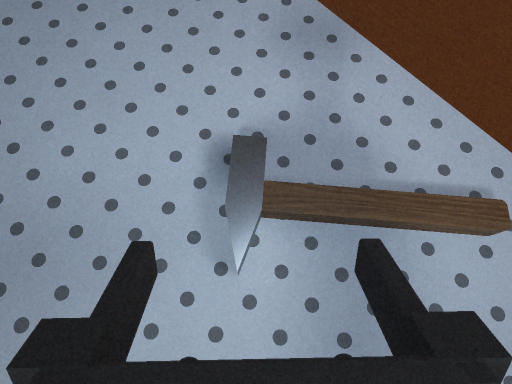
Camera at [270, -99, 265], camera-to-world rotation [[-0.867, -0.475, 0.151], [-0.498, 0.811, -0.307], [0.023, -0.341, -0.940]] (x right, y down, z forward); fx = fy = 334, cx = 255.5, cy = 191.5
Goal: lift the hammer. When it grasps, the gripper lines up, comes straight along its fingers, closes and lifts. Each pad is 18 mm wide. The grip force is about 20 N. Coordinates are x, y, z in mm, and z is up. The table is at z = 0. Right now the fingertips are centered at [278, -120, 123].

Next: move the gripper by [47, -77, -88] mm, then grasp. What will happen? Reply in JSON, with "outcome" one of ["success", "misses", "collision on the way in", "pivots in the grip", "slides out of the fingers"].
{"outcome": "misses"}

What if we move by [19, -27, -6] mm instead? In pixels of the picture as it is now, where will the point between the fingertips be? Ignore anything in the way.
[249, 189]

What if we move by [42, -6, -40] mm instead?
[195, 221]
